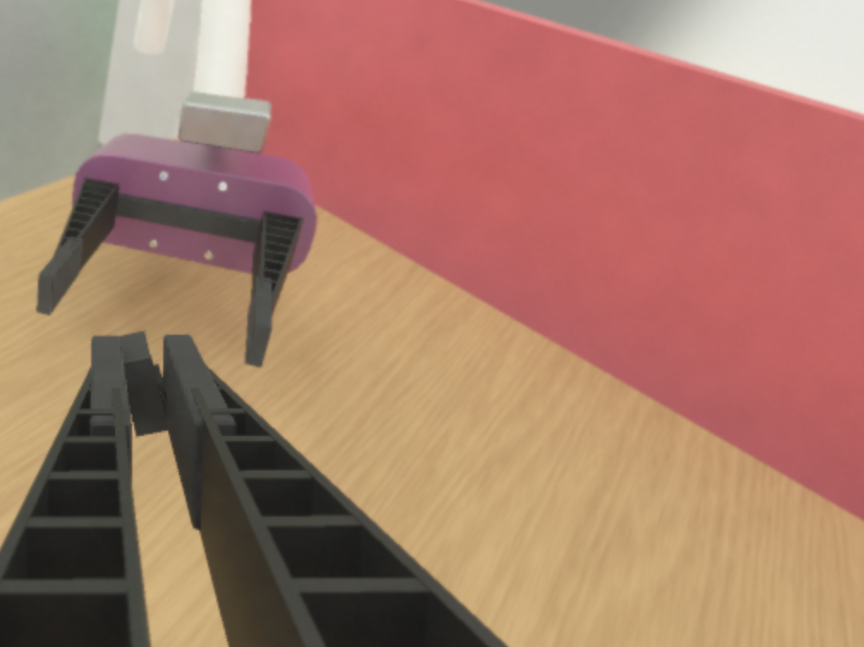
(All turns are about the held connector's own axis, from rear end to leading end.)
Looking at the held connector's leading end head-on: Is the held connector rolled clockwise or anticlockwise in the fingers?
Clockwise

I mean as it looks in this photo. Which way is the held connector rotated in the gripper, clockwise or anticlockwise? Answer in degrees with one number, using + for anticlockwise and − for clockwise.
13
